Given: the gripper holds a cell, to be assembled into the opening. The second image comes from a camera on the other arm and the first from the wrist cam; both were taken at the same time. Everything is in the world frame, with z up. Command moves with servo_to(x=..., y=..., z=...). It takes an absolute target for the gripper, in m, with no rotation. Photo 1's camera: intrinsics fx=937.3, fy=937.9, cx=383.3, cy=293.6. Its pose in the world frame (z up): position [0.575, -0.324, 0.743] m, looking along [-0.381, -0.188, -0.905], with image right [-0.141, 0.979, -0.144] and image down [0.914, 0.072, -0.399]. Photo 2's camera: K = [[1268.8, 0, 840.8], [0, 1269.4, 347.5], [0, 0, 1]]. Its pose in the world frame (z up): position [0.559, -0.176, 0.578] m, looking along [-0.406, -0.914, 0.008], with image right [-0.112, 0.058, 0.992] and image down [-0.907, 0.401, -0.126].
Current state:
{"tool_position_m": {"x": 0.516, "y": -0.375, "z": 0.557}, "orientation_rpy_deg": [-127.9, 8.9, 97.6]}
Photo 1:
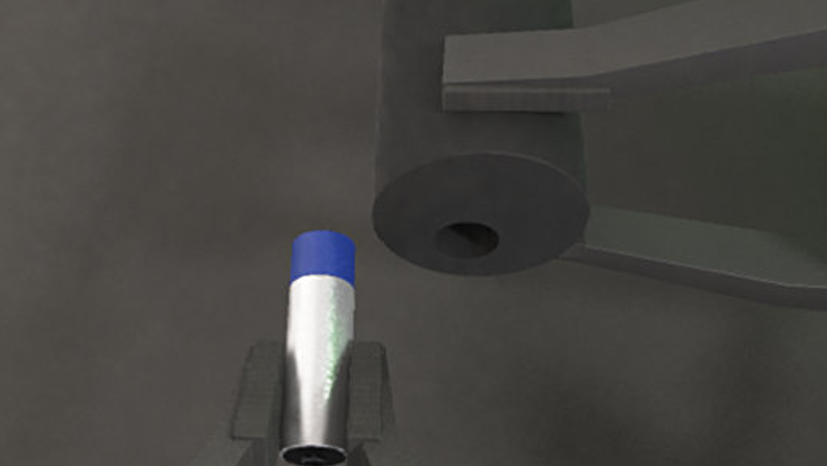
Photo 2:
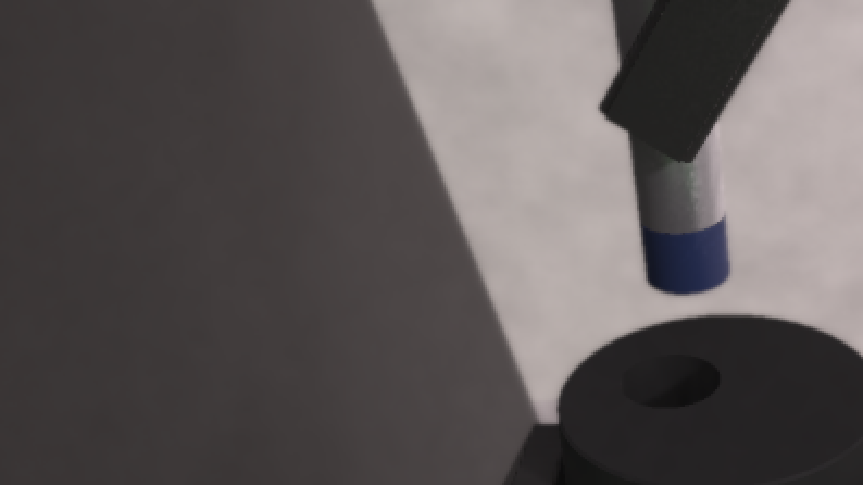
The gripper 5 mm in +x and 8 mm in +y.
servo_to(x=0.521, y=-0.367, z=0.557)
